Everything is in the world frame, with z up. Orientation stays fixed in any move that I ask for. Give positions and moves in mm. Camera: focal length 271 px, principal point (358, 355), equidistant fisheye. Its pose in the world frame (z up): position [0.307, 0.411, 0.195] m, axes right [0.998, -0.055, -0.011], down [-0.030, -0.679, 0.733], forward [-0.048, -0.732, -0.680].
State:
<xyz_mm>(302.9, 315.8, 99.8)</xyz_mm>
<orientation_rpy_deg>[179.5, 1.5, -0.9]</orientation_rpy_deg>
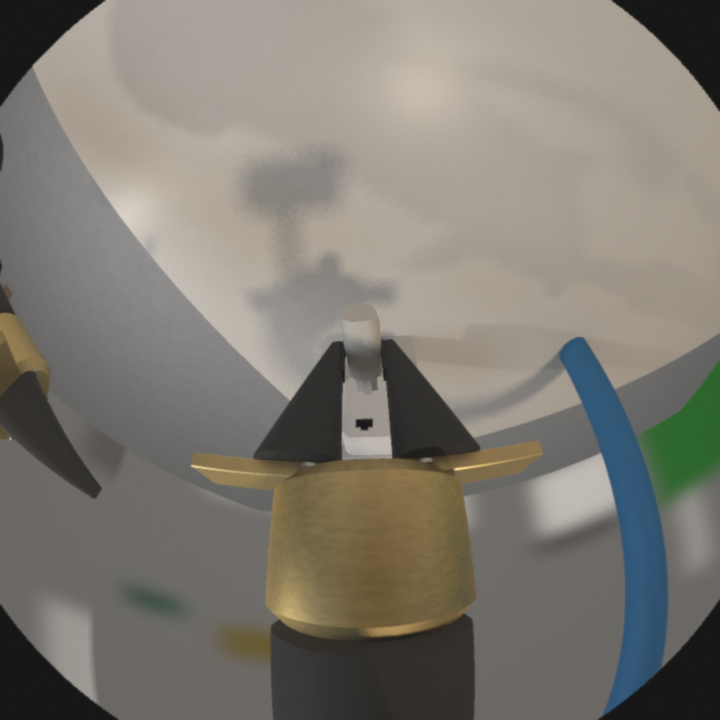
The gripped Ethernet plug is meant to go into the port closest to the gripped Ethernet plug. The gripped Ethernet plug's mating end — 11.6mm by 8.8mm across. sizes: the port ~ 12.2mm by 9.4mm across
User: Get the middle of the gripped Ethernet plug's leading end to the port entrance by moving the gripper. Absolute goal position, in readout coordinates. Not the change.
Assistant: (299.4, 274.2, 101.1)
